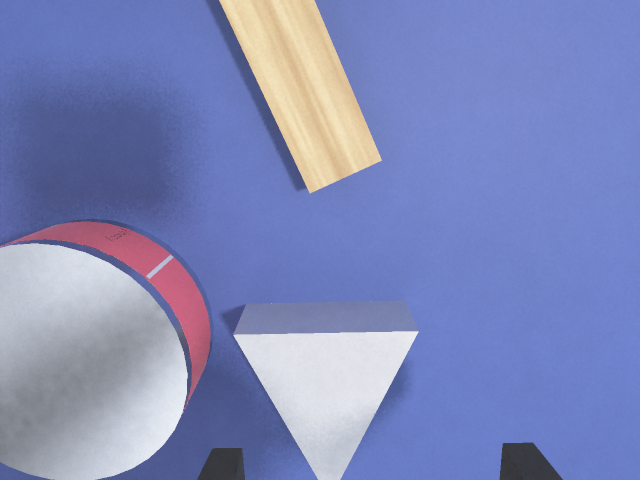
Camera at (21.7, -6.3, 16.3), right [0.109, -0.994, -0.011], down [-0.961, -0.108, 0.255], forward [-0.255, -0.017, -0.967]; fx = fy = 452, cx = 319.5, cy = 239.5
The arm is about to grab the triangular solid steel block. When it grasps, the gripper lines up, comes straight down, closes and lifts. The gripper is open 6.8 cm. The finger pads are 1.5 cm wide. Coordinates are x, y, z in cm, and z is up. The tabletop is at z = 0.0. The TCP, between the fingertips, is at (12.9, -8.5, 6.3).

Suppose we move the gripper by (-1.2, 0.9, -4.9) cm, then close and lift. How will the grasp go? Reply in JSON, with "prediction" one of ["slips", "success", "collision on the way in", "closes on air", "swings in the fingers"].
{"prediction": "success"}

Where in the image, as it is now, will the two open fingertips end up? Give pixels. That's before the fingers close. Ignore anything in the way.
(239, 397) and (420, 394)

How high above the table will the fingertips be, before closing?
1.4 cm

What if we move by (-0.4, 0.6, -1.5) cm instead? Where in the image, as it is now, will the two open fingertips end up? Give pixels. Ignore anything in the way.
(231, 441) and (457, 437)

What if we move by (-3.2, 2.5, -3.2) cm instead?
(182, 472) and (375, 469)

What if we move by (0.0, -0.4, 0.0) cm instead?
(260, 473) and (516, 469)
